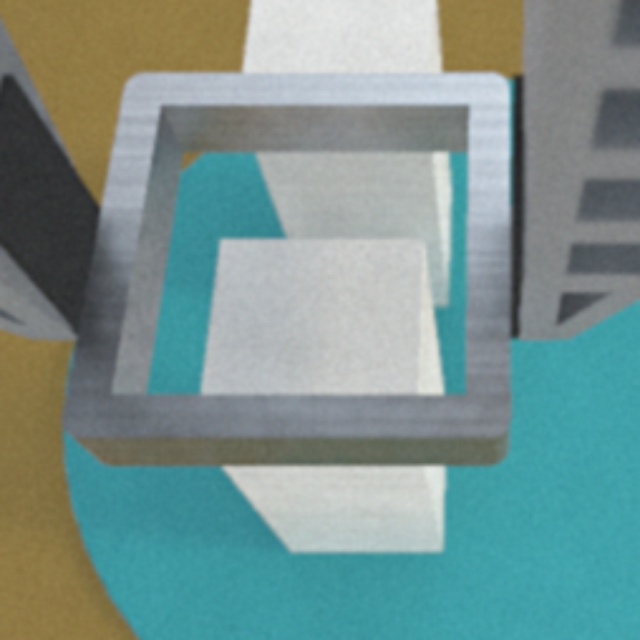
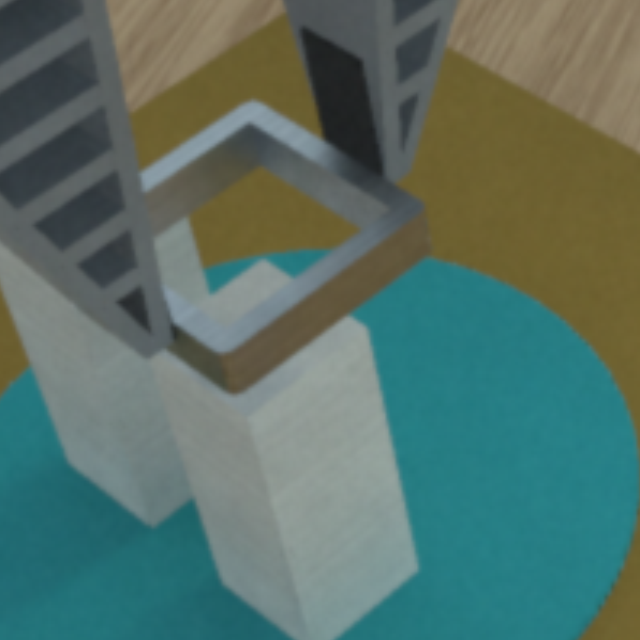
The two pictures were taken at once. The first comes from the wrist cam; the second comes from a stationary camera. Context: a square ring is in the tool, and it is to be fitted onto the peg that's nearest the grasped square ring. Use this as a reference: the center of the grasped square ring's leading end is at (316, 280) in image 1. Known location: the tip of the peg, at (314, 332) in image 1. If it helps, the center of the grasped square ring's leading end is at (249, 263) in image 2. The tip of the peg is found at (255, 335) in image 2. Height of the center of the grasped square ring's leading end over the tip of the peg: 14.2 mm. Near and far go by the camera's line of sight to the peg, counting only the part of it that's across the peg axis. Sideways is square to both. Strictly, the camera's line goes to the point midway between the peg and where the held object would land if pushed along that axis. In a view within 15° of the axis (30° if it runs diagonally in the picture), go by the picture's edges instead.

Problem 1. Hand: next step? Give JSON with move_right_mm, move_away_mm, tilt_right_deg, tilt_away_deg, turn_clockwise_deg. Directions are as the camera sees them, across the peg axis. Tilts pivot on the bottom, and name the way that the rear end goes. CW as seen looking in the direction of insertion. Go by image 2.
{"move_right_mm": -2.1, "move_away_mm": -1.2, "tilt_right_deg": 0, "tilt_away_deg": 0, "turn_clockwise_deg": 0}

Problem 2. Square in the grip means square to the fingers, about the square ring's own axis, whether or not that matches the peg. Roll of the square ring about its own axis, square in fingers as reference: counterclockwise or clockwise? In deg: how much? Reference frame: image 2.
0.0 degrees

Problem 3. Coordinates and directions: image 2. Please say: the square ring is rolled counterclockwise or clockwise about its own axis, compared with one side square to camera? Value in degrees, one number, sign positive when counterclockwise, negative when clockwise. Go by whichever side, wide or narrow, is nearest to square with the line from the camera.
31.0

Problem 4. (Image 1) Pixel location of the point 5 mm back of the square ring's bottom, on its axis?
(309, 258)

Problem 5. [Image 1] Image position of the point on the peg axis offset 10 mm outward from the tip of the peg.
(300, 296)

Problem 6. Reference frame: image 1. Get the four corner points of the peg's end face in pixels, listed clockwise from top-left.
(220, 239), (423, 239), (417, 433), (195, 433)

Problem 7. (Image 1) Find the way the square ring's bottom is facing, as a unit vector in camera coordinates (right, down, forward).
[0.00, 0.44, 0.90]

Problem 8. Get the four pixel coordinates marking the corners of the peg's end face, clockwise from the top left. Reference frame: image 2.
(144, 343), (262, 258), (366, 327), (246, 417)

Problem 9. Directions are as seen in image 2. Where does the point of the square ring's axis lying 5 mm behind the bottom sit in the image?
(243, 240)

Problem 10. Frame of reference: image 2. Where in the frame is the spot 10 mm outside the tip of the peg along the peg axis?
(243, 291)

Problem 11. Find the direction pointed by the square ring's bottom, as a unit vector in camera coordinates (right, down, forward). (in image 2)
[0.08, 0.64, 0.76]

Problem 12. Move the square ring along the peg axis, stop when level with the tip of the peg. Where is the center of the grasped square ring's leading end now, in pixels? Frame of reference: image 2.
(266, 327)

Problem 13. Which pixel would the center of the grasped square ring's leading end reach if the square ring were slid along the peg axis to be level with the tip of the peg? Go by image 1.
(334, 332)
